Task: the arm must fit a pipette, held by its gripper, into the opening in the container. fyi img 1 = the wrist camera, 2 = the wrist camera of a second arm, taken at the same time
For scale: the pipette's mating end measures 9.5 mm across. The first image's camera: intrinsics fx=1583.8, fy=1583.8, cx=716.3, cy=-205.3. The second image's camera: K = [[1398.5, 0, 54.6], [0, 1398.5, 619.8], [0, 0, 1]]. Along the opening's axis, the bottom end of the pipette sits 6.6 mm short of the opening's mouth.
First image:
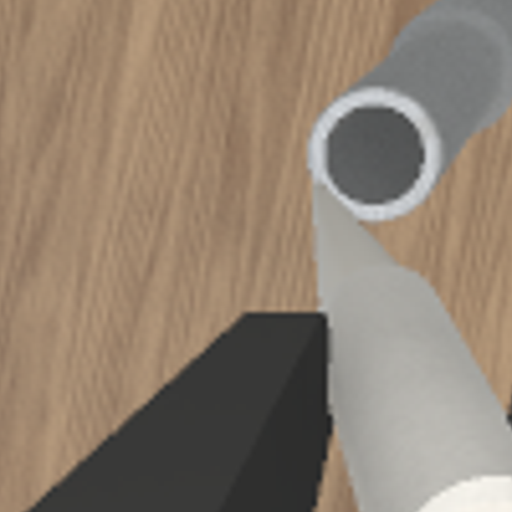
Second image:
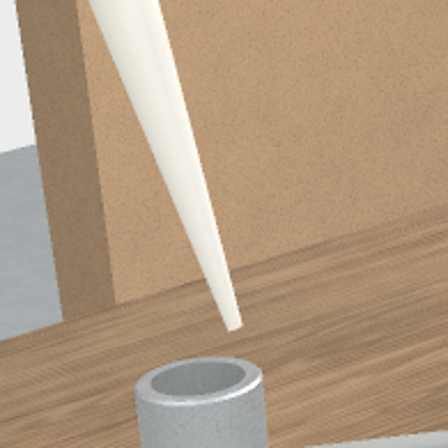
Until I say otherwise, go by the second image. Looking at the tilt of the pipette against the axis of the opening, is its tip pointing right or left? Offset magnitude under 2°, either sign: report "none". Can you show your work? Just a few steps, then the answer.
Tip at (235, 328)
30 mm back along its center line: (155, 91)
If it were straight, that would be at (213, 77)
The difference has a component of 59.5 px left
At about 8.56 px/mm, that's 59.5 / 8.56 = 7.0 mm
Its rear end leans asin(7.0 / 30) = 13° that way, so its tip points right
Answer: right
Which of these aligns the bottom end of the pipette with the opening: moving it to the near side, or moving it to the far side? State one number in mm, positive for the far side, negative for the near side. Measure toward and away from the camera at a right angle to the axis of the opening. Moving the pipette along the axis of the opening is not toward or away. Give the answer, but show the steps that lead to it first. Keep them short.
The second image: tip at (235, 328), opening at (197, 378)
The first image: tip at (319, 190), opening at (374, 154)
Let g be the gap along the axis, d the offset away from the second image's camera, and s the offset to the right in the second image
s ≈ 5.3 mm
In the second image it looks 5.5 mm out along the axis: 0.94 g + 0.34 d - 0.01 s = 5.5
In the first image it looks -1.8 mm across the axis (right is positive): 1.0 d + 0.03 s = -1.8
Solving: g = 6.6 mm, d = -2.0 mm
Answer: 2.0
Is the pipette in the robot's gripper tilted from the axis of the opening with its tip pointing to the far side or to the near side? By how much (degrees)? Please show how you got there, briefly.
If it were straight, the pipette would be seen about 72° from end-on
It's seen about 86° from end-on
Its rear end leans 86 - 72 = 14° to the far side, so its tip points to the near side
Answer: 14° to the near side
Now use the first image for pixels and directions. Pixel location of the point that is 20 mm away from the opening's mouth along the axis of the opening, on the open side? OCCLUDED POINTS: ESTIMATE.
(334, 196)
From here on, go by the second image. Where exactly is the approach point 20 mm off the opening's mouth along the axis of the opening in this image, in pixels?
(181, 224)
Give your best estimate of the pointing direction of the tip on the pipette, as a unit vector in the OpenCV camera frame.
[0.35, 0.91, 0.22]
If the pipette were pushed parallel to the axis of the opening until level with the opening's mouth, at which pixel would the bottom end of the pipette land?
(239, 378)
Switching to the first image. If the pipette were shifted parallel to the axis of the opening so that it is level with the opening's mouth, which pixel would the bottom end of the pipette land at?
(333, 176)
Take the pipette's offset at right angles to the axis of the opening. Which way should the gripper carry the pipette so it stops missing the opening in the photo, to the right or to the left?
It should carry it to the right.
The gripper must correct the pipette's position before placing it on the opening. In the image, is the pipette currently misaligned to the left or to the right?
To the left
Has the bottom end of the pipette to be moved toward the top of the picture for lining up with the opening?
yes
